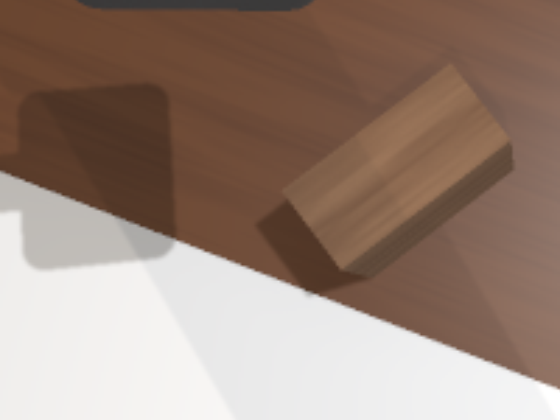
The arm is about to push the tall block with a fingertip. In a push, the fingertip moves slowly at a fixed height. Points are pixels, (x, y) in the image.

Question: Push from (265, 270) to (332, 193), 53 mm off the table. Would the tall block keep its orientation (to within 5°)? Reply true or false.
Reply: false
